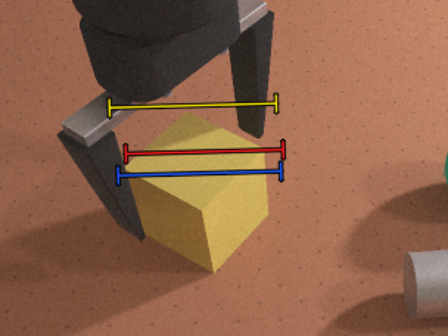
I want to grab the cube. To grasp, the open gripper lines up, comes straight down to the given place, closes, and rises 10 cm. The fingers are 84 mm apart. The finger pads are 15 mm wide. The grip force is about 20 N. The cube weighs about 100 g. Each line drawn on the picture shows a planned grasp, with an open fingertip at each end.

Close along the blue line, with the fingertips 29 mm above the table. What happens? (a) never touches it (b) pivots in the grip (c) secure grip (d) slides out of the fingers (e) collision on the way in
c
